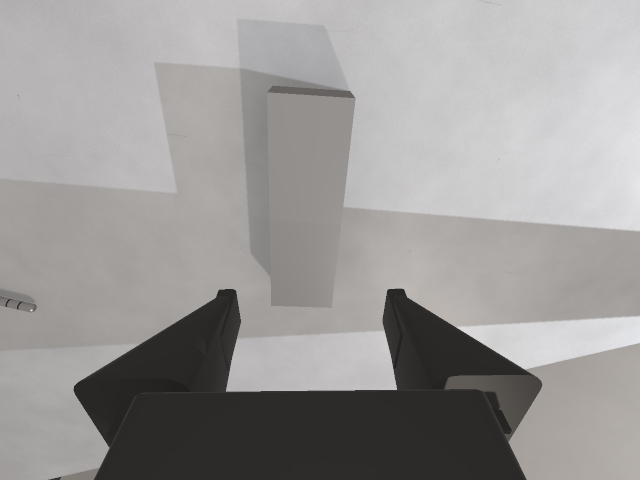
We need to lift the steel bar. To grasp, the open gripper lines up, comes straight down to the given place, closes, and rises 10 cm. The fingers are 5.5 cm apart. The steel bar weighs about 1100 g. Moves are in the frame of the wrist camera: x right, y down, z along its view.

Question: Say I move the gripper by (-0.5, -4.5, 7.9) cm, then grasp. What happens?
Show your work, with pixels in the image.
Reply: Open fingertips: (263, 207) and (351, 208)
Their height above the table: 1.0 cm
Way in: clear.
The fingers overlap it by 1.5 cm from their tips.
Width at the pads: 4.2 cm
Once gripped, the pads press on it head-on.
Weight: about 1100 g
Center of mass: (306, 211), 0.1 cm horizontally from the middle of where it's gripped
The pads can hold that.
Answer: It's held firmly, and lifts cleanly.

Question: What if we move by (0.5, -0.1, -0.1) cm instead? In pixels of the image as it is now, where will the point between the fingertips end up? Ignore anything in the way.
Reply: (325, 304)

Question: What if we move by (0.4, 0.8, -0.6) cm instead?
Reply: (322, 331)

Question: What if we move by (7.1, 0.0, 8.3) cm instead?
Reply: (427, 279)

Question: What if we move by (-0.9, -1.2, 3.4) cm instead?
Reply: (294, 265)

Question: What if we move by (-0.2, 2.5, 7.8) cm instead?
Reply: (312, 320)

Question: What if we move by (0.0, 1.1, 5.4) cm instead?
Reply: (314, 305)

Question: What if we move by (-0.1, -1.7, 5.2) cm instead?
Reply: (312, 254)

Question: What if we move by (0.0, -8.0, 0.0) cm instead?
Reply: (312, 93)
